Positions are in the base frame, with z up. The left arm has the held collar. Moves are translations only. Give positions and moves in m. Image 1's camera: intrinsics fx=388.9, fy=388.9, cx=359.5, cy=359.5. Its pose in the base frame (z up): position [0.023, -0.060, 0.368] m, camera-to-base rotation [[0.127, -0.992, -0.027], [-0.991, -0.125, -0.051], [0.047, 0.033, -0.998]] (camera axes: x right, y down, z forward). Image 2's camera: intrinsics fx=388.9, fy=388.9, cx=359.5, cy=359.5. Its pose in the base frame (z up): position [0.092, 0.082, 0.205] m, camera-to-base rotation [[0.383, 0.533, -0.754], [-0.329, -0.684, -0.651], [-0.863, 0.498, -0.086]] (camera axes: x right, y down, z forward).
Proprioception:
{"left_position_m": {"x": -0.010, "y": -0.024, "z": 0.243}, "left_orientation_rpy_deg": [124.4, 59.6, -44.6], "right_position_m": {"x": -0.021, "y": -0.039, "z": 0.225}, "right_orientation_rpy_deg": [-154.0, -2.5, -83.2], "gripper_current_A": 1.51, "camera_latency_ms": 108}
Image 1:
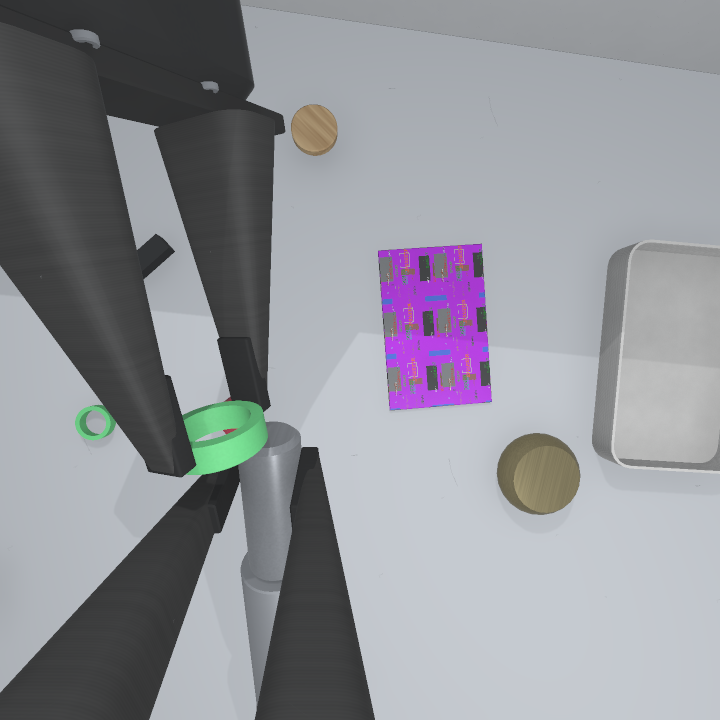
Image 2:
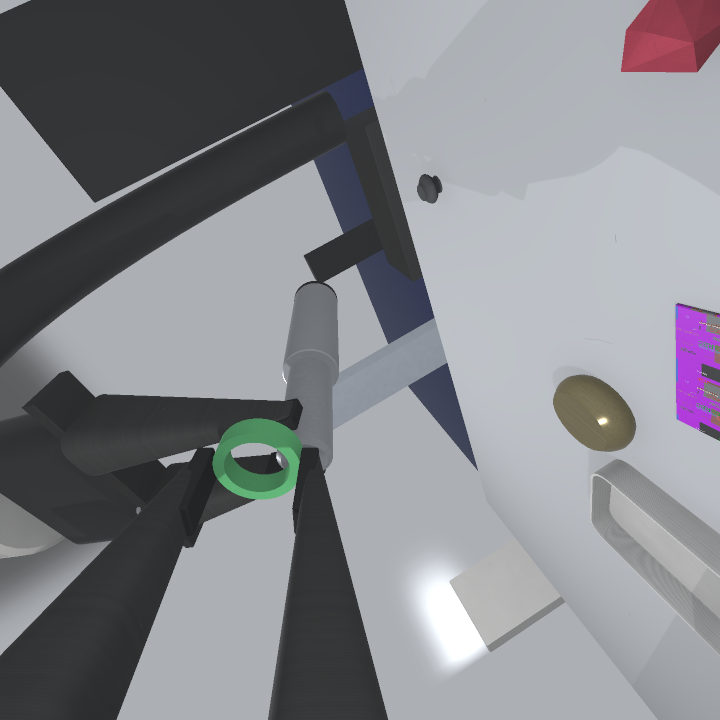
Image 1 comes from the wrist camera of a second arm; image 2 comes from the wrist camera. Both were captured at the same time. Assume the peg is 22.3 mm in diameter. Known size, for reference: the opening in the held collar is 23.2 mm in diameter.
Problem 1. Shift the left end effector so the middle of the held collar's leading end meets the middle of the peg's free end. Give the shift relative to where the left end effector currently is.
{"x": 0.003, "y": -0.013, "z": -0.011}
